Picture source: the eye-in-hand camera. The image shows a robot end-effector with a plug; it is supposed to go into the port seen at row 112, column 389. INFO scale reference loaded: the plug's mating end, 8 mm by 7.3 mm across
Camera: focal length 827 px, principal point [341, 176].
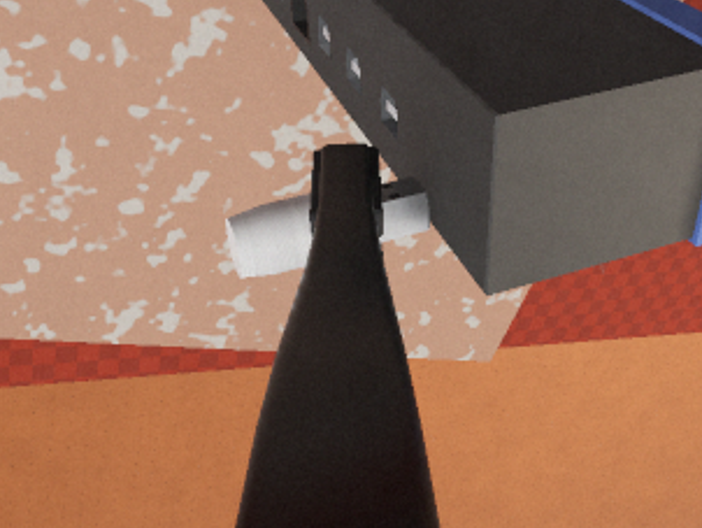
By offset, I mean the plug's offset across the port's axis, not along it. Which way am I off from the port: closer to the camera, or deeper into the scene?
Closer to the camera.
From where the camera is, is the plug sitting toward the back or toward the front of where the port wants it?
front
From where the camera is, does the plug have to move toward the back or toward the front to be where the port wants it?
back
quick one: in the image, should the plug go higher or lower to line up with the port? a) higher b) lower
a
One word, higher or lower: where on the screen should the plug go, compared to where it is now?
higher
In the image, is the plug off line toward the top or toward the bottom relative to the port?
Toward the bottom
